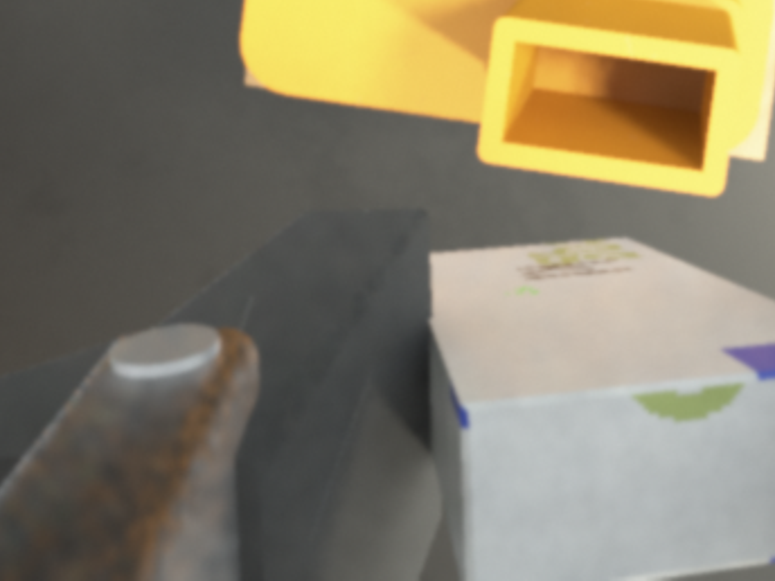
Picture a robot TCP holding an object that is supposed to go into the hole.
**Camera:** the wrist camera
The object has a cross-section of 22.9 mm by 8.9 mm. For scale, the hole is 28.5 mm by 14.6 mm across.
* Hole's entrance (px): (609, 106)
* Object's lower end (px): (518, 291)
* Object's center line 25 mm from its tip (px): (556, 329)
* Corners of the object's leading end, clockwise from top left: (404, 255), (625, 237), (630, 326), (407, 347)
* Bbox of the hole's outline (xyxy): [501, 40, 718, 172]
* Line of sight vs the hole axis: 13°
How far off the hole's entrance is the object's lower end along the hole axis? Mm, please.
Can't tell exactly from nearly end-on: probably 37 to 56 mm. A look from the side would help.
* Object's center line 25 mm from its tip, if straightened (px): (477, 403)
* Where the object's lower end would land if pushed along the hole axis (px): (564, 168)
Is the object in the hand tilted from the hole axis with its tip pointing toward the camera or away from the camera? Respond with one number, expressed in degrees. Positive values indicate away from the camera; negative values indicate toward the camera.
18
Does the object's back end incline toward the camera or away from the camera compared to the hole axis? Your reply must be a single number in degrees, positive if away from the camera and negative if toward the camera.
-18
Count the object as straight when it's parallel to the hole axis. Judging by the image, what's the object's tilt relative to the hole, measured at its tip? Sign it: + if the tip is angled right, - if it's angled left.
-10°
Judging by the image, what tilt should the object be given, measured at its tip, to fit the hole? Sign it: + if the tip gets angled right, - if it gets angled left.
10°
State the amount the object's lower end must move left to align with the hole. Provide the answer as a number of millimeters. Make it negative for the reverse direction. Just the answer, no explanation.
-3.3
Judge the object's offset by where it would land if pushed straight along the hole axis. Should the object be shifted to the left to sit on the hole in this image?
No
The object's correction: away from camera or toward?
Toward the camera.
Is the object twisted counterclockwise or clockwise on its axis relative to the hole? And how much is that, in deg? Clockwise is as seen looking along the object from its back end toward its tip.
Counterclockwise, 10°
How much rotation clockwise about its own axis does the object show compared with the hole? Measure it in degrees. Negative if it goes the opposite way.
-10
